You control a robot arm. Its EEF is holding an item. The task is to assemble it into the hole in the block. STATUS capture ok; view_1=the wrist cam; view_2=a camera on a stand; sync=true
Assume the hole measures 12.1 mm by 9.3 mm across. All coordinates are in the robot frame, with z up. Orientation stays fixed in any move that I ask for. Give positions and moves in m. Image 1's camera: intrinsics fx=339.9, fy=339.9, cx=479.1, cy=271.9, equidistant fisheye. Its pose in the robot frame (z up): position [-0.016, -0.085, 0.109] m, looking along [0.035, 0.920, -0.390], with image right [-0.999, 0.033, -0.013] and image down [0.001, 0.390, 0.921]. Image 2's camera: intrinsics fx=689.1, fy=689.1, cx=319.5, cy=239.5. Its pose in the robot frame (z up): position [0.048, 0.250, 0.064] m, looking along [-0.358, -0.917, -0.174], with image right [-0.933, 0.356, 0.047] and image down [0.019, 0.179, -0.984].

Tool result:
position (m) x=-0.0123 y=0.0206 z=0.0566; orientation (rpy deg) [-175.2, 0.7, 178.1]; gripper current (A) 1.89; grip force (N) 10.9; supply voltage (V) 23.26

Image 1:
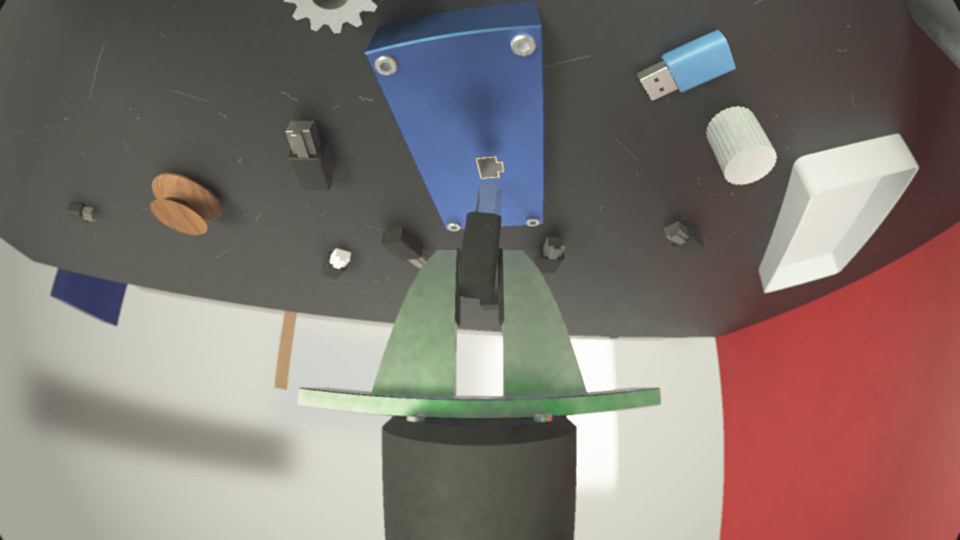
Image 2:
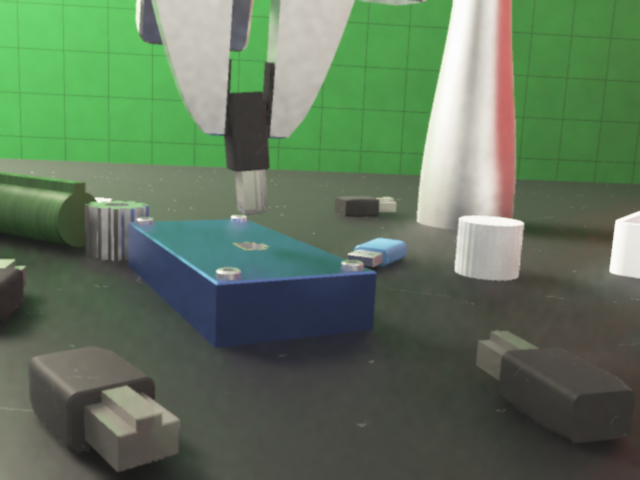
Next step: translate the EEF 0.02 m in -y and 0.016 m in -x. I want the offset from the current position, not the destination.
x=-0.0160 y=-0.0200 z=0.0000

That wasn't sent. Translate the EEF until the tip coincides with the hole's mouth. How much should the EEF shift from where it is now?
x=0.0000 y=-0.0002 z=-0.0121
